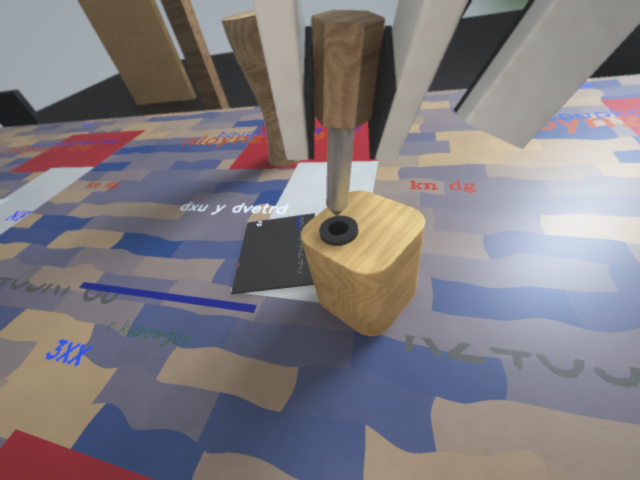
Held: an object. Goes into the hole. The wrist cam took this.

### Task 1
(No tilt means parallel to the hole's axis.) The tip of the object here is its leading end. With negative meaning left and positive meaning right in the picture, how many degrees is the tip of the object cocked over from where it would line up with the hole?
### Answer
-9°
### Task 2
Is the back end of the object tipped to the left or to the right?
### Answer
right
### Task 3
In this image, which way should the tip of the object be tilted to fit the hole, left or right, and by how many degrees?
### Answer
Right, 9 degrees
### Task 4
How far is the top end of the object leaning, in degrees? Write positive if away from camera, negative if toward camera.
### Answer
-3°
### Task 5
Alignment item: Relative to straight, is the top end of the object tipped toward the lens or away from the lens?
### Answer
The top end is tipped 3° toward the lens.
